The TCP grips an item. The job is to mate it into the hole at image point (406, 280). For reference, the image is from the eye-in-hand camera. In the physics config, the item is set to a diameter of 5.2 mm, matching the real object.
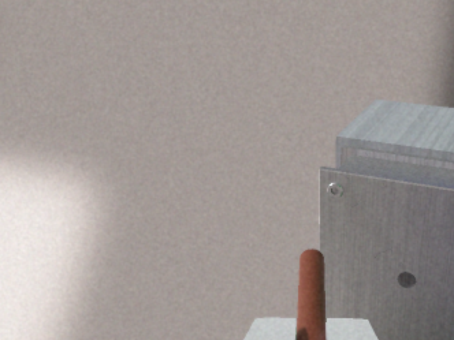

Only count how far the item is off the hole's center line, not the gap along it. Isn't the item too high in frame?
Yes
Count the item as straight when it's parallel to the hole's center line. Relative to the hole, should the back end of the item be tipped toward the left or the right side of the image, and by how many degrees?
Toward the left side, 21 degrees
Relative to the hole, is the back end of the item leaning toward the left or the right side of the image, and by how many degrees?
Toward the right side, 21 degrees
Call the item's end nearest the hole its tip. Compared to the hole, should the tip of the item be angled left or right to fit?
Right.
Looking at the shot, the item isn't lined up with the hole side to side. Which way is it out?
Left
